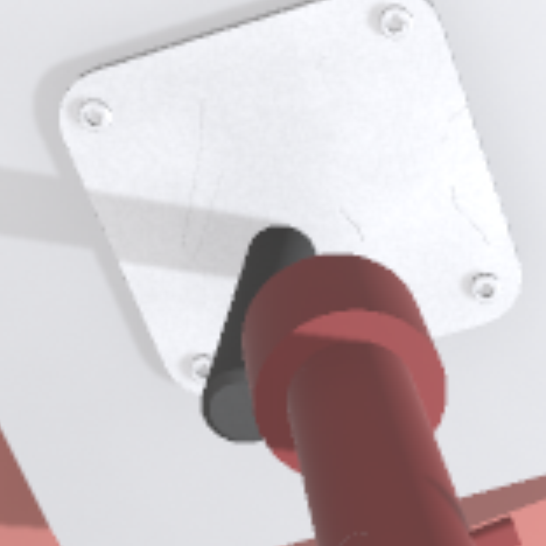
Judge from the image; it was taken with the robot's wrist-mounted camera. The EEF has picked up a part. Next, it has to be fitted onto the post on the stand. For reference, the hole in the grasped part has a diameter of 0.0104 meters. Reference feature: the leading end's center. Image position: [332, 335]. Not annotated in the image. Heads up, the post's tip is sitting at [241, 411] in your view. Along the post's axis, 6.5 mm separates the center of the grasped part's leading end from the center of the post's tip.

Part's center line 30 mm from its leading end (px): [374, 475]
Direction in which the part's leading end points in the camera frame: [-0.22, -0.44, 0.87]
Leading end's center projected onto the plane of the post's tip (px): [337, 310]

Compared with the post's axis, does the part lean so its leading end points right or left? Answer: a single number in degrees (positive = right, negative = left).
-11

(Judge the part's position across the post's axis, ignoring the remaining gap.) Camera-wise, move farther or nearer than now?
Farther

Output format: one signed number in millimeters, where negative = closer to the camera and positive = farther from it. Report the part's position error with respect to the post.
-15.1
